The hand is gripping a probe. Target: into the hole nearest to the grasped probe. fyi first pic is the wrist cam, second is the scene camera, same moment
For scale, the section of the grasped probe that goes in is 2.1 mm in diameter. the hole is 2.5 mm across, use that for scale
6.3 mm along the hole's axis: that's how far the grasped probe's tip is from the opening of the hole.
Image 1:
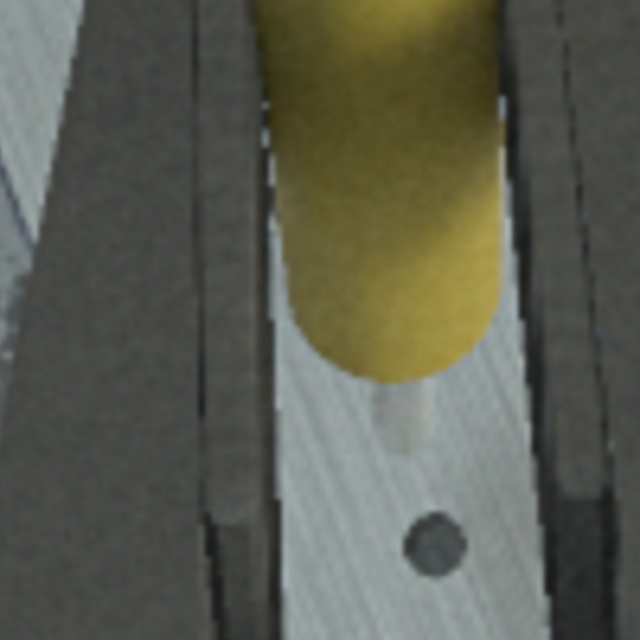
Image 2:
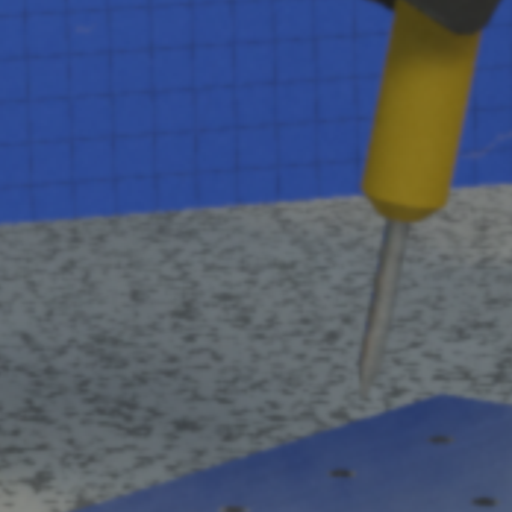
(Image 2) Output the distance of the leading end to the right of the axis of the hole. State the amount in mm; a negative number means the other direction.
2.0

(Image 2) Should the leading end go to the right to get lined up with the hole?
no

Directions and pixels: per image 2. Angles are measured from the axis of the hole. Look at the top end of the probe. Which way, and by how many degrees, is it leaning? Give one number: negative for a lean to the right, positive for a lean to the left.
-12°

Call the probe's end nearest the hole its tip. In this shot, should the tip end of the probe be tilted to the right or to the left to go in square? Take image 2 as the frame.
It should be tilted to the right.

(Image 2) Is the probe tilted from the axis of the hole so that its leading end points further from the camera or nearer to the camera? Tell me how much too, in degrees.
2 degrees further

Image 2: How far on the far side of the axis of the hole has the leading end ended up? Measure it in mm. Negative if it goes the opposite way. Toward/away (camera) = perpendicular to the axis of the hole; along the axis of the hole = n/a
1.3

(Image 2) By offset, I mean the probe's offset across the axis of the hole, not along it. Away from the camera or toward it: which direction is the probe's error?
Away from the camera.
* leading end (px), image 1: (405, 454)
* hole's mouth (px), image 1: (435, 545)
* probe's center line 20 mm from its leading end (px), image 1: (393, 262)
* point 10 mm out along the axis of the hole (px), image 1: (392, 503)
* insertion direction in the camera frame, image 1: [0.13, 0.41, 0.90]
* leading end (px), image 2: (363, 399)
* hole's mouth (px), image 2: (341, 473)
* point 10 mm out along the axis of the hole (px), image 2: (338, 362)
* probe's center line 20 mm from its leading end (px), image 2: (406, 179)
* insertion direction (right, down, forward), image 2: [0.05, 0.99, 0.13]
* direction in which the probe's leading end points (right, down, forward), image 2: [-0.15, 0.97, 0.21]
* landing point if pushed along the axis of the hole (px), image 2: (364, 469)
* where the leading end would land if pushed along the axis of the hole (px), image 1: (432, 482)
